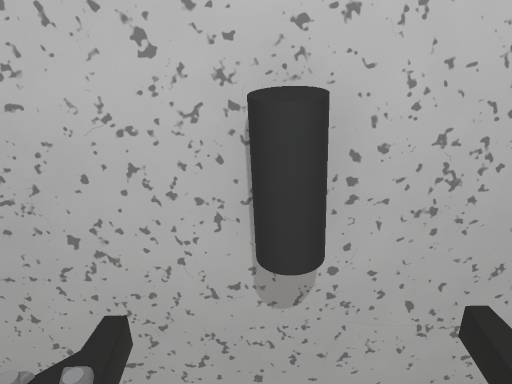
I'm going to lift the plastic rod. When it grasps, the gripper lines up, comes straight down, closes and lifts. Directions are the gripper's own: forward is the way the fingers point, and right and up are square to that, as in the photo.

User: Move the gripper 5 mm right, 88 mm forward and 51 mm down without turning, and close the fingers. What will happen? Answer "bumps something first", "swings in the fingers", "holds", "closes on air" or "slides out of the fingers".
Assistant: closes on air

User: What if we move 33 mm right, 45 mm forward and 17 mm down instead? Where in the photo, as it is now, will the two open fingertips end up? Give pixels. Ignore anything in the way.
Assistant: (248, 278) and (481, 272)

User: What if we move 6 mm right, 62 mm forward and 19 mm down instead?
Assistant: (188, 262) and (401, 256)
